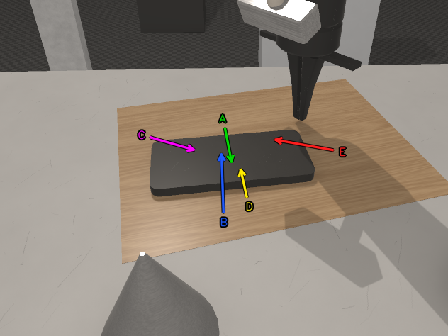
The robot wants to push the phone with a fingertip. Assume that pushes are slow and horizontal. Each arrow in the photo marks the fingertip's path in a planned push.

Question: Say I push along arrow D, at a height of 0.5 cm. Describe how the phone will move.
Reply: It slides, and turns counterclockwise by about 10° (seen from above).
